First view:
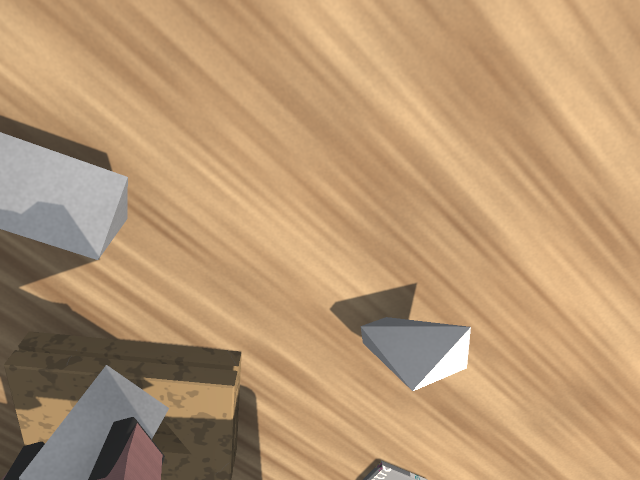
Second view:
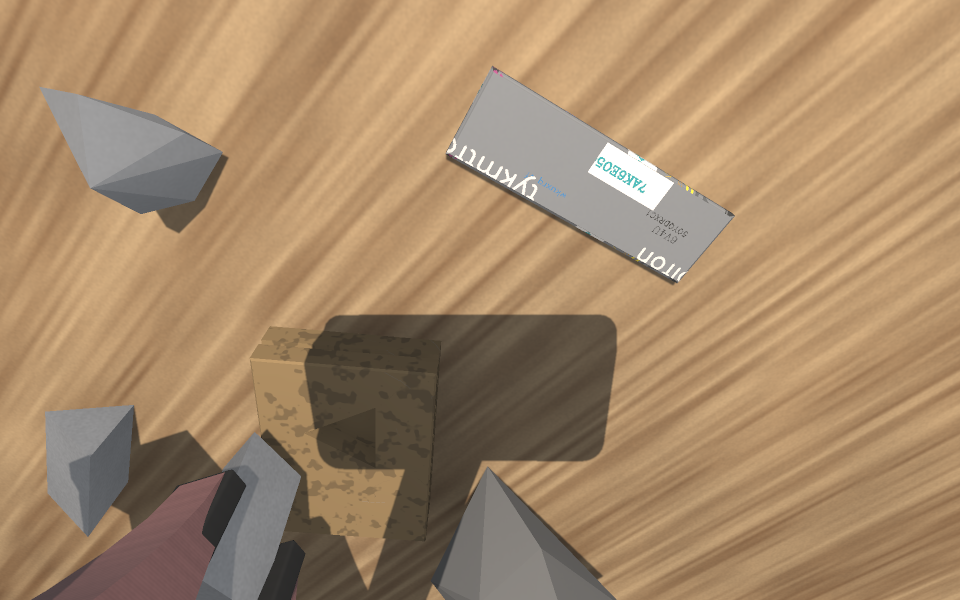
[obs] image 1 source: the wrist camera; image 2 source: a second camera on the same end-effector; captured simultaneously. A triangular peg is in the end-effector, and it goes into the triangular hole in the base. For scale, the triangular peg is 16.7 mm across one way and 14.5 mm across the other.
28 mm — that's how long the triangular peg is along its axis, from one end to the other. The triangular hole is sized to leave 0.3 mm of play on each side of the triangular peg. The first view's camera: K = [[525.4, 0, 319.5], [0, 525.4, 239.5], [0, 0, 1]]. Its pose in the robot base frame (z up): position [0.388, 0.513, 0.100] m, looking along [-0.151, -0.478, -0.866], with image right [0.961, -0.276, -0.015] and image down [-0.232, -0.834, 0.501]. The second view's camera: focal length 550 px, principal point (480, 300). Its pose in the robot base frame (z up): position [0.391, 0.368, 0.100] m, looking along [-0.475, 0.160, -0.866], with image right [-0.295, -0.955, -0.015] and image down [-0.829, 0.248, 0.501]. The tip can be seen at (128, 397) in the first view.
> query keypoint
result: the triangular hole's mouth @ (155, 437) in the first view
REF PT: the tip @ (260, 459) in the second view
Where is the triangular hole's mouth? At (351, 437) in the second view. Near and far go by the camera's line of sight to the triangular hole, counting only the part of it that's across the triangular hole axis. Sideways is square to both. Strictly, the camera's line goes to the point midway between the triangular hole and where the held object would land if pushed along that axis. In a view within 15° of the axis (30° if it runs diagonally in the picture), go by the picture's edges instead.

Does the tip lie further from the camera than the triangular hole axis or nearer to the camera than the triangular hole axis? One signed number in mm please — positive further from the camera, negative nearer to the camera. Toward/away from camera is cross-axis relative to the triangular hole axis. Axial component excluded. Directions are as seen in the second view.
9.8
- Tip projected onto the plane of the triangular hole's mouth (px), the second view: (267, 444)
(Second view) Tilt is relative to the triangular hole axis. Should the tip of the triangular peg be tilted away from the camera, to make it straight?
Yes
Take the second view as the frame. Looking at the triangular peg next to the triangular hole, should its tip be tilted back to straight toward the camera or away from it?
Its tip should be tilted back away from the camera.
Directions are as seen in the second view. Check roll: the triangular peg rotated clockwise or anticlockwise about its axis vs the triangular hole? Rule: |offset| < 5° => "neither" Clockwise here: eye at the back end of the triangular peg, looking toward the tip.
Anticlockwise
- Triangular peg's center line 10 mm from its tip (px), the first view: (104, 432)
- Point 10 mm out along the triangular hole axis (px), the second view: (341, 472)
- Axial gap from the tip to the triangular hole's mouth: 4.5 mm
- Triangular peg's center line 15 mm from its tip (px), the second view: (233, 526)
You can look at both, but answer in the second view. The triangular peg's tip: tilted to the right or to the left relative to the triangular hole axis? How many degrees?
3° left
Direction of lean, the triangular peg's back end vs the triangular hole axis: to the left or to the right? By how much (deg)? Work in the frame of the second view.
3° right
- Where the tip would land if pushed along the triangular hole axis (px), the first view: (134, 382)
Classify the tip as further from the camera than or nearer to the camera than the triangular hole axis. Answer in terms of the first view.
Nearer
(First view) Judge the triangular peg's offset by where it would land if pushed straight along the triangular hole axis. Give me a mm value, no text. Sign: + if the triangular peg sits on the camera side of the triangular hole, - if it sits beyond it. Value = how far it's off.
16.5
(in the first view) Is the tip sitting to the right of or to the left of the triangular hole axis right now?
Left
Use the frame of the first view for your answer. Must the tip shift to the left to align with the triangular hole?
No
